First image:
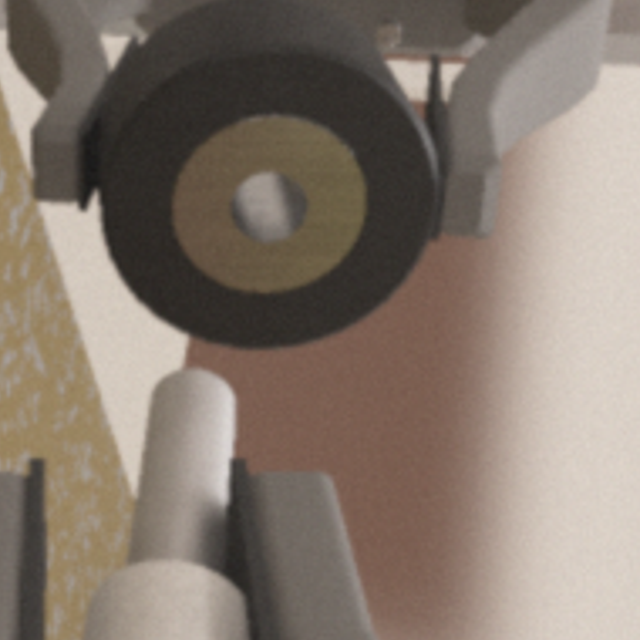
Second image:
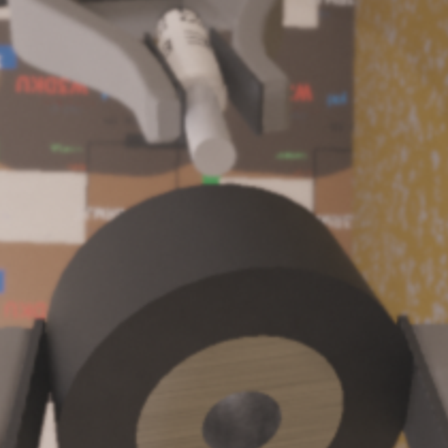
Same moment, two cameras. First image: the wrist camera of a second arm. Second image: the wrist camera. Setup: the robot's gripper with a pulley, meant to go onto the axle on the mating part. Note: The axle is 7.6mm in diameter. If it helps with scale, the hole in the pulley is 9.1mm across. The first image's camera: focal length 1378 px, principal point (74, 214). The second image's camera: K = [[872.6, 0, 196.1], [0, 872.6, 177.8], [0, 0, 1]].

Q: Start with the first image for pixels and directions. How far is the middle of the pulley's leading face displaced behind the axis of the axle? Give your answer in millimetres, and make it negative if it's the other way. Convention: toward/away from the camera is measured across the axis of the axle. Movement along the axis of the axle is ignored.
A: 2.0
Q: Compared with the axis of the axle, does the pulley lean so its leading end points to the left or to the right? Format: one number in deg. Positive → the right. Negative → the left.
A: 7
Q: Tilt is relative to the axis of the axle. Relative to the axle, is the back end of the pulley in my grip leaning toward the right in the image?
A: No
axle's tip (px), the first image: (192, 404)
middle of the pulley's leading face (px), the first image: (269, 207)
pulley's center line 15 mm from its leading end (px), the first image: (255, 158)
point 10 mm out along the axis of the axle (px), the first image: (197, 345)
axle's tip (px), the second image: (214, 157)
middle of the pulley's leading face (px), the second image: (202, 319)
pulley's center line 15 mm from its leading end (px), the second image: (231, 394)
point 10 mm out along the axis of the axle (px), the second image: (220, 182)
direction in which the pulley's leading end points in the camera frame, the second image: [-0.21, -0.44, 0.87]
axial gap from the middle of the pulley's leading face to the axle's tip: 45.5 mm
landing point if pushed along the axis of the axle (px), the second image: (176, 168)
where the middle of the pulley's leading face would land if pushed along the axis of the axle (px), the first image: (266, 428)
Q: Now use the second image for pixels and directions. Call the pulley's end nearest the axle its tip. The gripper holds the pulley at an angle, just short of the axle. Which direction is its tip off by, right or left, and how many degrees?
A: Left, 7 degrees
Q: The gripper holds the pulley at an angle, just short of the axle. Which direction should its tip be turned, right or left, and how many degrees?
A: Right, 7 degrees
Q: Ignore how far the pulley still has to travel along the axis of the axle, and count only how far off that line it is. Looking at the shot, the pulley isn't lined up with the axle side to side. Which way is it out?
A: Left
